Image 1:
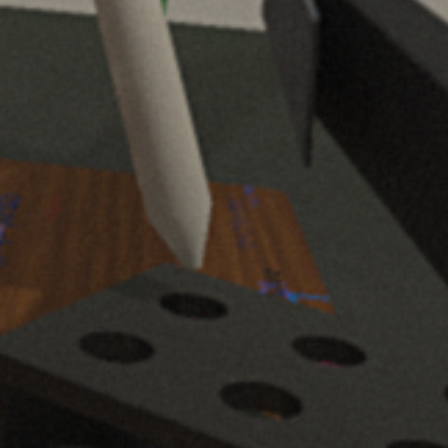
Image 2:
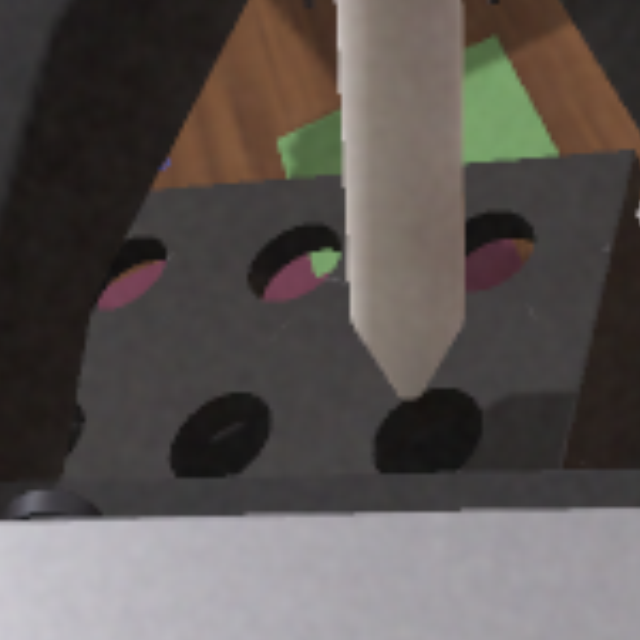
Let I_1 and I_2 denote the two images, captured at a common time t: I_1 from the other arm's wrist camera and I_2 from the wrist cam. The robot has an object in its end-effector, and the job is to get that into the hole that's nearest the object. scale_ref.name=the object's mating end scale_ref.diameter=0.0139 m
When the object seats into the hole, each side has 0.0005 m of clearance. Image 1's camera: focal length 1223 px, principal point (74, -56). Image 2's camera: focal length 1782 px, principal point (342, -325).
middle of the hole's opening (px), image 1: (193, 306)
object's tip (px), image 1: (193, 267)
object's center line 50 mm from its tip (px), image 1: (136, 37)
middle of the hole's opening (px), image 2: (427, 436)
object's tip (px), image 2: (409, 388)
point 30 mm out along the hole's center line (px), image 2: (336, 263)
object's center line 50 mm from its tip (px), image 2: (400, 52)
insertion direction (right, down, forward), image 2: [0.38, 0.85, 0.38]
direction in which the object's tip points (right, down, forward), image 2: [0.04, 0.91, 0.41]
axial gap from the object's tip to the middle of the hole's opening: 8.3 mm
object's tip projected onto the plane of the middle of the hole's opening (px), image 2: (434, 434)
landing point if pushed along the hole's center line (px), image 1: (189, 305)
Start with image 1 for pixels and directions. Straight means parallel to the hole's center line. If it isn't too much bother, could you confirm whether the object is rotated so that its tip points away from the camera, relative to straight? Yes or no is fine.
No
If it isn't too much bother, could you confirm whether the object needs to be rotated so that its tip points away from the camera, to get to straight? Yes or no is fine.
Yes
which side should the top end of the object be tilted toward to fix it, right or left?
right
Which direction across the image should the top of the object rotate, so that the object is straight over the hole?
Right
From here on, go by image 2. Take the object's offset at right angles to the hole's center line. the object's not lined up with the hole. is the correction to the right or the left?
to the left
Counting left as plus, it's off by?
-0.9 mm
